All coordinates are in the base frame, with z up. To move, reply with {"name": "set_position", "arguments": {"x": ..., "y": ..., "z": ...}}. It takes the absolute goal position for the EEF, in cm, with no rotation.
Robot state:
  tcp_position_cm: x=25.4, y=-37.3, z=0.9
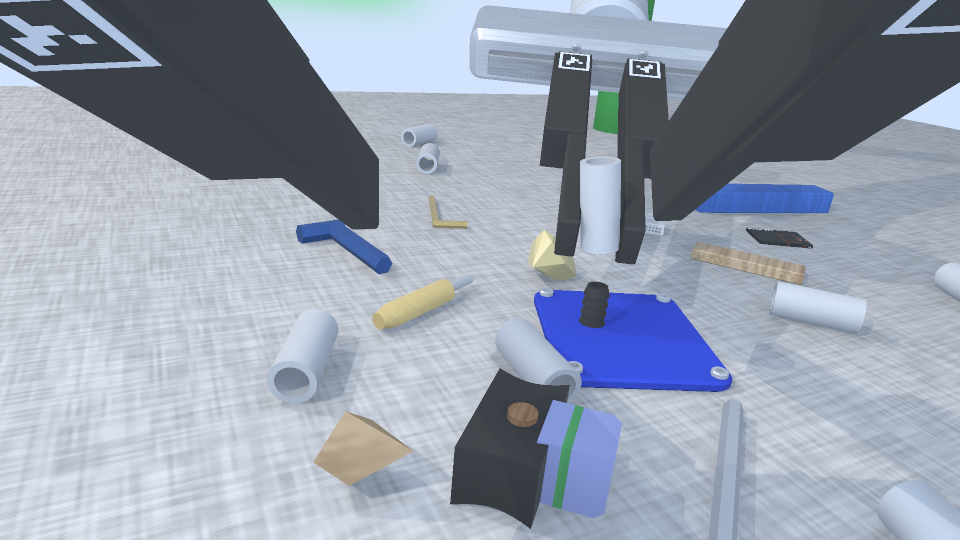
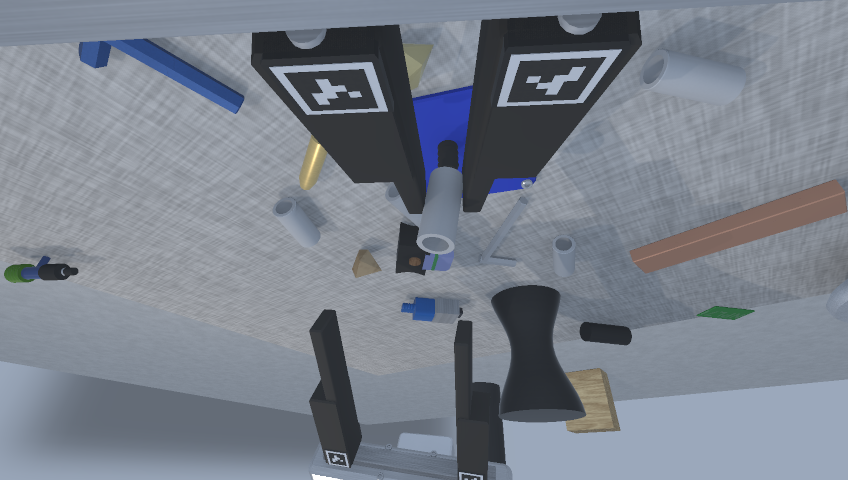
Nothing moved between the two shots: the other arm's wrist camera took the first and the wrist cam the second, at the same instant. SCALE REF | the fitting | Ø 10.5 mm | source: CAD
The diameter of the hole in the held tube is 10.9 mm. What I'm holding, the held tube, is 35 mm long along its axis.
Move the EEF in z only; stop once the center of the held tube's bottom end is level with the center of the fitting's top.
{"name": "set_position", "arguments": {"x": 25.4, "y": -37.3, "z": -0.4}}
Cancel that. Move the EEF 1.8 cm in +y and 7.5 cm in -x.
{"name": "set_position", "arguments": {"x": 17.9, "y": -35.5, "z": 0.9}}
